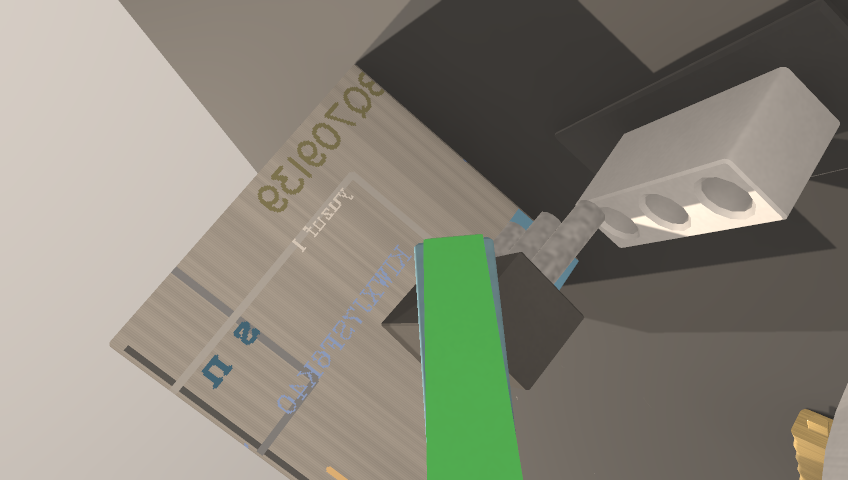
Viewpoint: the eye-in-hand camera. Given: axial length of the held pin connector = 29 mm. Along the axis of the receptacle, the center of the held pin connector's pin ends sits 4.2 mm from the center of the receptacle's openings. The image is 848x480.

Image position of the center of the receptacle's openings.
[664, 212]

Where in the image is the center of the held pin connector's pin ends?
[551, 221]

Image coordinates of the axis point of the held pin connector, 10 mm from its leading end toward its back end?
[516, 264]

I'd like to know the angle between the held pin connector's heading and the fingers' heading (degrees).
43

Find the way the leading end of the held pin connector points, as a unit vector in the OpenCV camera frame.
[0.63, -0.71, 0.31]

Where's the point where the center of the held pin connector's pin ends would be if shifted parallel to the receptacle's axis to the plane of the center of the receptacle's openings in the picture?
[564, 203]

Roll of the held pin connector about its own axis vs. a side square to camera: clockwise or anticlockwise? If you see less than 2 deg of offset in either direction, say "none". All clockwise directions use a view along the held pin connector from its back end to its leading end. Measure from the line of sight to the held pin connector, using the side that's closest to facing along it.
clockwise

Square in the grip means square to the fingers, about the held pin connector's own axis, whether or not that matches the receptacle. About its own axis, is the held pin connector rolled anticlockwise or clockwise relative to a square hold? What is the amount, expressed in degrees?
30 deg clockwise

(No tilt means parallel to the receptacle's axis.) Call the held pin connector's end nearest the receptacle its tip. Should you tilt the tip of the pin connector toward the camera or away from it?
toward

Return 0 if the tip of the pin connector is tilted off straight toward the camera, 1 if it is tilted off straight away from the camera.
1

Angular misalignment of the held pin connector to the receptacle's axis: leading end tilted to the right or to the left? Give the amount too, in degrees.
4 deg right

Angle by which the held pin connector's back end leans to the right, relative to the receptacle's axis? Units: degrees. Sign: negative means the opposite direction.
-4

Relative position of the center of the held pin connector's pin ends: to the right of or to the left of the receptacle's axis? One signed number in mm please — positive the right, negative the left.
-13.5

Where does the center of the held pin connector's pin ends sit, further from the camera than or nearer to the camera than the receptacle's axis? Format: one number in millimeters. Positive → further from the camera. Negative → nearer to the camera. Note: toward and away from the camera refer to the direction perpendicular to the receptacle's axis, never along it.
14.7

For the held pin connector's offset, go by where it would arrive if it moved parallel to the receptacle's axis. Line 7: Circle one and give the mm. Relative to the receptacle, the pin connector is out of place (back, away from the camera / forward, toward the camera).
Back, away from the camera, 14.7 mm
